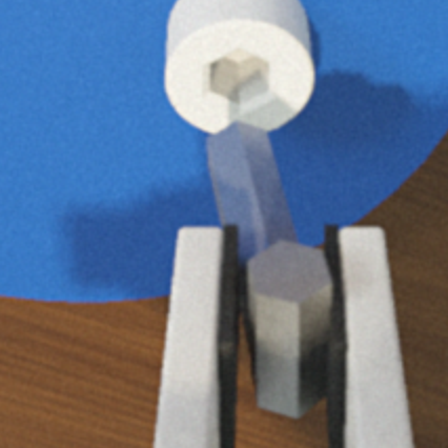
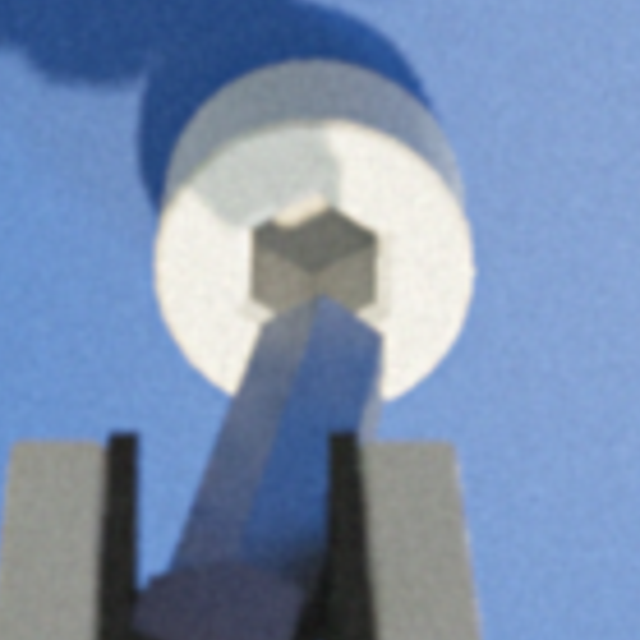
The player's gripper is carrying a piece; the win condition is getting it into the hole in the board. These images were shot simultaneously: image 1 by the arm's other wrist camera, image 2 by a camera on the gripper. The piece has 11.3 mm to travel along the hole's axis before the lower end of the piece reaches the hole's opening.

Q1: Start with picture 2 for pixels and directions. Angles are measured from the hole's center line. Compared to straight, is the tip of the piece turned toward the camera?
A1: Yes
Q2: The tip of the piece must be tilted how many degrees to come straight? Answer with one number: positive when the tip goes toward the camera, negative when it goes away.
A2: -2°
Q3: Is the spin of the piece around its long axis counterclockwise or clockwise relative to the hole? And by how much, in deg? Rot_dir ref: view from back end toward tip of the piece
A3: Counterclockwise, 1°
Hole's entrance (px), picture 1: (239, 81)
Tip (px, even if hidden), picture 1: (236, 144)
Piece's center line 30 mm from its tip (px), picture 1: (287, 348)
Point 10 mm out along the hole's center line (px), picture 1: (241, 136)
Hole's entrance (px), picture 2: (312, 271)
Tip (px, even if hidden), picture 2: (323, 357)
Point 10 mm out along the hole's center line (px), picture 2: (311, 346)
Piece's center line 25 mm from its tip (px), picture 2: (241, 615)
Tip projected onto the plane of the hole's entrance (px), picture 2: (324, 271)
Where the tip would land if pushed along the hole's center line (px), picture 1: (234, 82)
